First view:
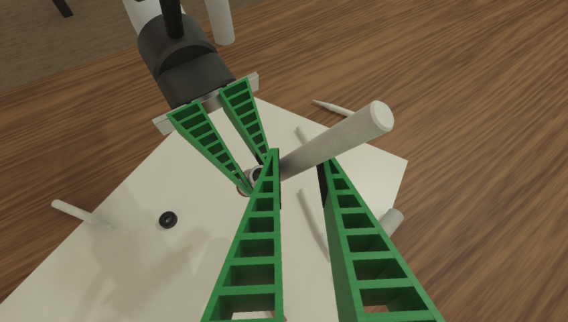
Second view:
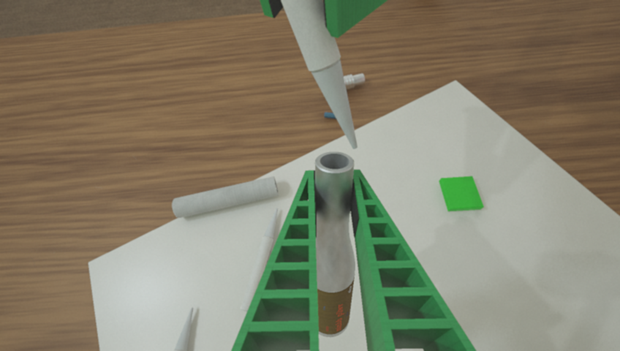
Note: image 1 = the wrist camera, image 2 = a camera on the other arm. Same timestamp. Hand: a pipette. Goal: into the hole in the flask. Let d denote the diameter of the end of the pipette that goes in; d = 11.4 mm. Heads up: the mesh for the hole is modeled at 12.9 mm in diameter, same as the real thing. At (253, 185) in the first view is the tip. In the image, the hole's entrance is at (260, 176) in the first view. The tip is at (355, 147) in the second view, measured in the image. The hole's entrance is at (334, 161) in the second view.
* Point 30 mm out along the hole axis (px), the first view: (266, 171)
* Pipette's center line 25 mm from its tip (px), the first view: (268, 177)
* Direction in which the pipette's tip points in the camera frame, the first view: [-0.51, 0.30, 0.81]
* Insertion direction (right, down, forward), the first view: [-0.21, 0.15, 0.97]
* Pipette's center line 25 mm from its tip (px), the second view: (336, 95)
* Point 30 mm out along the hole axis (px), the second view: (337, 93)
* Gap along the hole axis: 4.7 mm
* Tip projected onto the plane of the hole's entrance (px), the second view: (354, 156)
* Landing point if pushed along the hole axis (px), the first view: (252, 185)
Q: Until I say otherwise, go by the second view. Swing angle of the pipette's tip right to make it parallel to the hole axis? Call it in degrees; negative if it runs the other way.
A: -21
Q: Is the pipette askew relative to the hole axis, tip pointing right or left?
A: Right
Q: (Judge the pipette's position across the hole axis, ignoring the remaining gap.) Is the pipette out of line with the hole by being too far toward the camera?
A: No
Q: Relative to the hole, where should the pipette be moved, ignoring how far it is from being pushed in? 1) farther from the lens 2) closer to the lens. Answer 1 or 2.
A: 2
